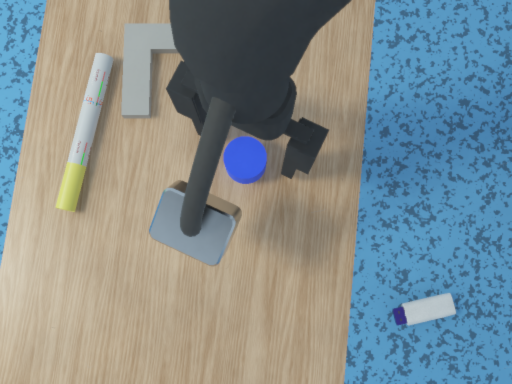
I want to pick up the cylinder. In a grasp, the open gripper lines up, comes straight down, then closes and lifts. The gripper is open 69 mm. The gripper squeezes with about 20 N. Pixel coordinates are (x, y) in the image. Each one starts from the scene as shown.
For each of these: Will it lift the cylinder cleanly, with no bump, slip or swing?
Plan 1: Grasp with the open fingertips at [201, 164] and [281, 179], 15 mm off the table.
Yes
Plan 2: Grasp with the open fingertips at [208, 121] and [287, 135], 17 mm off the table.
No
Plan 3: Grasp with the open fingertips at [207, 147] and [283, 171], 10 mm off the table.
Yes
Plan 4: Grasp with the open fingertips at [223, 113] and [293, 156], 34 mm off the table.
No
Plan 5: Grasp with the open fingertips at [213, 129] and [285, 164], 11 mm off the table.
Yes
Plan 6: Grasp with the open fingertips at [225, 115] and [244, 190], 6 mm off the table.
Yes
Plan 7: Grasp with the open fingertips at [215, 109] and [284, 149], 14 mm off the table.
No
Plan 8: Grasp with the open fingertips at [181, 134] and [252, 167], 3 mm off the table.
No
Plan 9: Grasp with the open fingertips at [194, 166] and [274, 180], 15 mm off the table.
Yes
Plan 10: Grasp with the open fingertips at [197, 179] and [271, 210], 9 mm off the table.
No
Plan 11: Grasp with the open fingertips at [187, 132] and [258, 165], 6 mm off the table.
No
